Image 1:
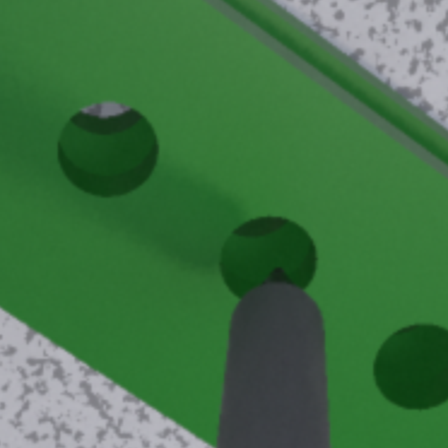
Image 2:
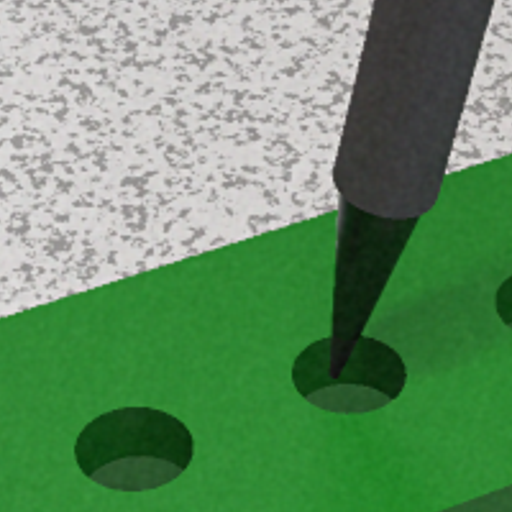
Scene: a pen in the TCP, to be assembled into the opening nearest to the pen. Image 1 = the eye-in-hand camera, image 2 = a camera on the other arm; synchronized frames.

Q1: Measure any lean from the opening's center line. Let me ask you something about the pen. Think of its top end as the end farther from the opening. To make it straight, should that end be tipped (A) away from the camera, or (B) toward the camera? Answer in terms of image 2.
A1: B
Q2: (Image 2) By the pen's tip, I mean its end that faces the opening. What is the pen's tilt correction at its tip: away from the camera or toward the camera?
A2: The tip needs 2° away from the camera.
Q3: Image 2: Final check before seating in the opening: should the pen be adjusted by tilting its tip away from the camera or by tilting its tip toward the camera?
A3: It should be adjusted by tilting its tip 2° away from the camera.
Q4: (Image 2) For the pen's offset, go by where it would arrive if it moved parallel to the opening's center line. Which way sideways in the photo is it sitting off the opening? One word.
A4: left
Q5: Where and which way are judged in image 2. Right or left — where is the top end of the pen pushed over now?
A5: It is pushed over to the right.
